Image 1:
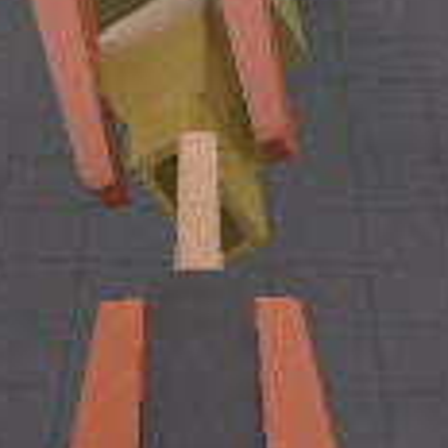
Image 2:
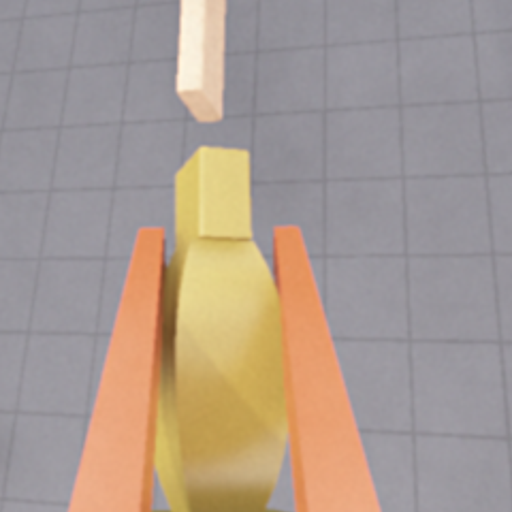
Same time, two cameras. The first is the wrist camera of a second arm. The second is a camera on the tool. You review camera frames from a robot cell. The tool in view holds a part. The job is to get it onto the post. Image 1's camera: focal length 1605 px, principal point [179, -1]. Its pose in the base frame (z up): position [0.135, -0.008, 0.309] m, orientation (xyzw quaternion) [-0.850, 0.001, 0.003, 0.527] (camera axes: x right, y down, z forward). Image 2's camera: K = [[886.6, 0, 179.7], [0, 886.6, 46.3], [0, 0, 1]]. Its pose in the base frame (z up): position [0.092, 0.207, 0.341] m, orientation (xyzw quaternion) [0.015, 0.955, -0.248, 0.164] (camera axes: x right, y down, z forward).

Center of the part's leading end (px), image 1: [199, 204]
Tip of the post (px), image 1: [197, 183]
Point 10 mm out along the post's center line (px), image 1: [196, 138]
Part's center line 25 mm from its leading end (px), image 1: [193, 115]
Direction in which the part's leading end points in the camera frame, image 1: [0.02, 0.35, -0.94]
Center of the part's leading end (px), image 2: [210, 162]
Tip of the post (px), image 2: [200, 106]
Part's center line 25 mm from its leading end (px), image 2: [212, 311]
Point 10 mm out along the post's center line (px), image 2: [198, 161]
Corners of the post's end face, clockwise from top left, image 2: [175, 90], [201, 88], [223, 120], [199, 122]
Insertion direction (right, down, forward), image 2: [0.05, -0.88, 0.47]
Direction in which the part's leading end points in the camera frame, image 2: [0.00, -0.92, 0.40]
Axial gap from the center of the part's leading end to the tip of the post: 7 mm
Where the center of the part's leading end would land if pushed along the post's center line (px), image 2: [211, 123]
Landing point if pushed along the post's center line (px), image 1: [199, 240]
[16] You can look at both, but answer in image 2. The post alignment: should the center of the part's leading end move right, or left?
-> Left
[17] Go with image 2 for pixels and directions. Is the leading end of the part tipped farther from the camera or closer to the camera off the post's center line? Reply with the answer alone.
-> Closer
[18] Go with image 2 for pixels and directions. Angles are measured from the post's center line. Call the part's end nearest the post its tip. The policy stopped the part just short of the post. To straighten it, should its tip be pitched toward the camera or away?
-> Its tip should be pitched away from the camera.
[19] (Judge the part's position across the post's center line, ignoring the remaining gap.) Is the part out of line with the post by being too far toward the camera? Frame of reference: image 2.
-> No
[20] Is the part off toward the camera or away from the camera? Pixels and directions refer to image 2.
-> away from the camera
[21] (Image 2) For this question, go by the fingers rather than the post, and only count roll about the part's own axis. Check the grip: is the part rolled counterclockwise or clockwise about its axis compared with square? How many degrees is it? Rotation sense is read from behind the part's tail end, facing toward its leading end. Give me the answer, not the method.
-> 16 deg clockwise
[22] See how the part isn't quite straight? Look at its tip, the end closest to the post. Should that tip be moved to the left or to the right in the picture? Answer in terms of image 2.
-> Right
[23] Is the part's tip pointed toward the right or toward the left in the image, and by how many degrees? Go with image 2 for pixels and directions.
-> Toward the left, 3°
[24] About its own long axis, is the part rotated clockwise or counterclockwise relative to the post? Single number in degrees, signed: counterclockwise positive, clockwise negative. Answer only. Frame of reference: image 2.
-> -32
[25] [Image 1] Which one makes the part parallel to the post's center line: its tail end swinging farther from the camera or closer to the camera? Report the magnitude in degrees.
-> 5 deg closer
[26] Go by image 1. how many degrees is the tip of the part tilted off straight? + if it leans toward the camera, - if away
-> +5°
